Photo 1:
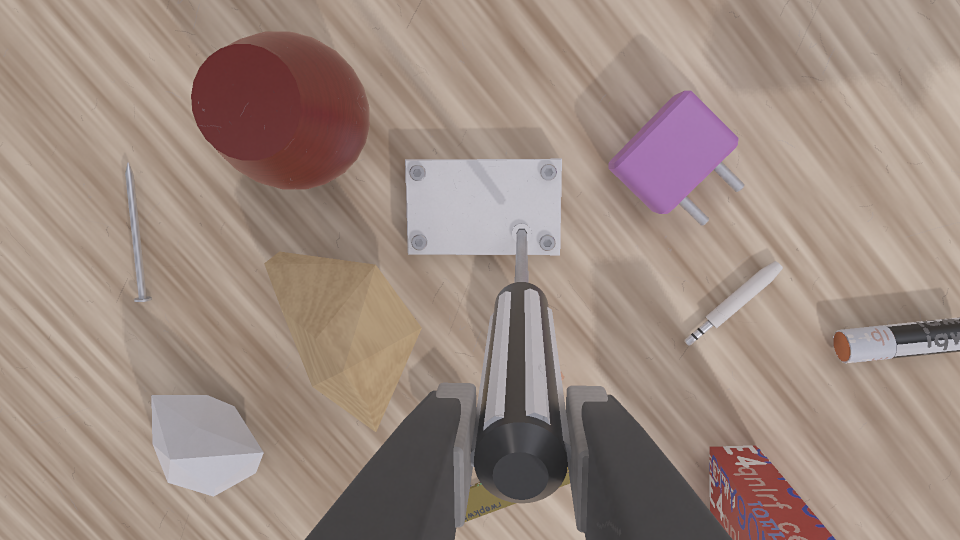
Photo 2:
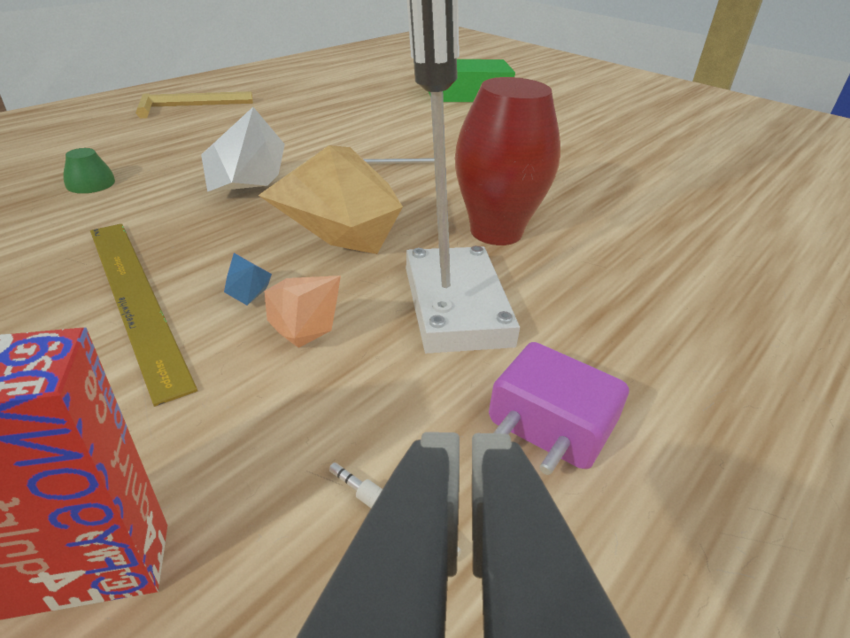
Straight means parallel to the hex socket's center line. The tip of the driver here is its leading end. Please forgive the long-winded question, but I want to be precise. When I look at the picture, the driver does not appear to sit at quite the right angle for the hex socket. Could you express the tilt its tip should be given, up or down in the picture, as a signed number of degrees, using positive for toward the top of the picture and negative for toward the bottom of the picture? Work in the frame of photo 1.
-6.3°
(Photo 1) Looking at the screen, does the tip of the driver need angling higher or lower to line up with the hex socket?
Lower
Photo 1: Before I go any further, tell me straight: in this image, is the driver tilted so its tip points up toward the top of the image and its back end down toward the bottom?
Yes
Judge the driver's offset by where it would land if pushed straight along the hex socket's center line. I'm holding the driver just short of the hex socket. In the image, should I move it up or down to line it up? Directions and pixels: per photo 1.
down
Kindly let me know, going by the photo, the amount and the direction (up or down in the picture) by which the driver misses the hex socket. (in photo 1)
Up, 1 mm
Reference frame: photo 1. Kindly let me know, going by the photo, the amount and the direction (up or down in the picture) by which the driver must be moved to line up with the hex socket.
Down, 1 mm
